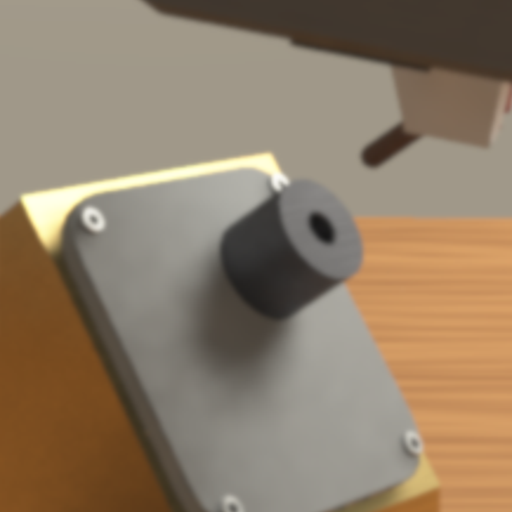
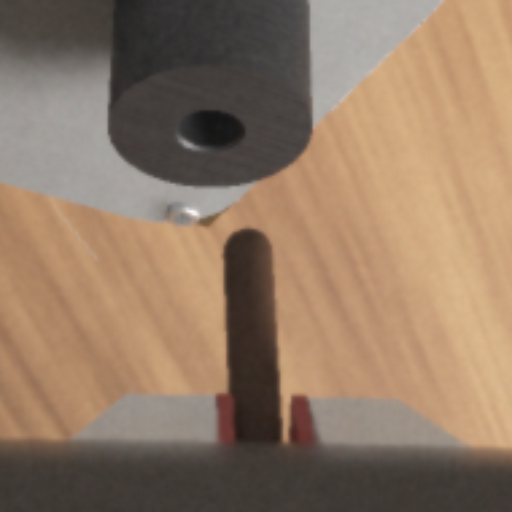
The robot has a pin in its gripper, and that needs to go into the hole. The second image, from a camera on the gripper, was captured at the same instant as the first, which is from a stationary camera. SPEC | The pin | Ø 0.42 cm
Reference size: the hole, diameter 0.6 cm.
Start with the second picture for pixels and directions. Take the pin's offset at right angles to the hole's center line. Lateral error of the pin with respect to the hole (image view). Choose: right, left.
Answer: Right
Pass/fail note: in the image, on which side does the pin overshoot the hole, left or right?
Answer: Right
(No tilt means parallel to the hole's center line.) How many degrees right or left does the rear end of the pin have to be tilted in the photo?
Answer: 2° left.
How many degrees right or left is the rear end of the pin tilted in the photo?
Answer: 2° right.
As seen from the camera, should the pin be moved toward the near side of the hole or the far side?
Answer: far
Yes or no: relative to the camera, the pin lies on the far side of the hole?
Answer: No
